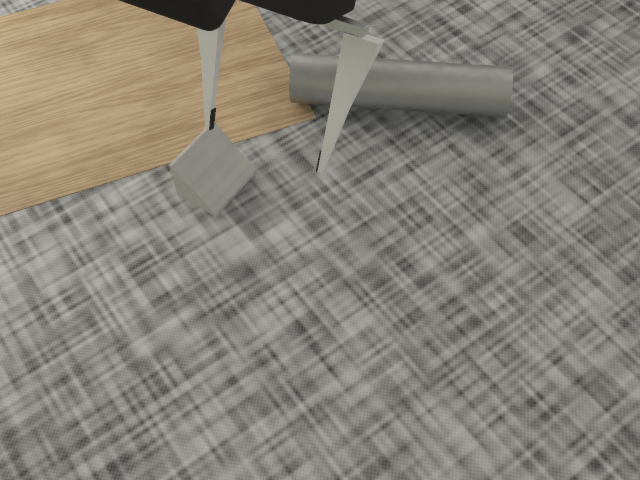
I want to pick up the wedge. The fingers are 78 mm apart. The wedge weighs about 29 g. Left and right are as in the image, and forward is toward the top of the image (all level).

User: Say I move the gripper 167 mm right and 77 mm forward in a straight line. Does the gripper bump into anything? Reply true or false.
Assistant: false
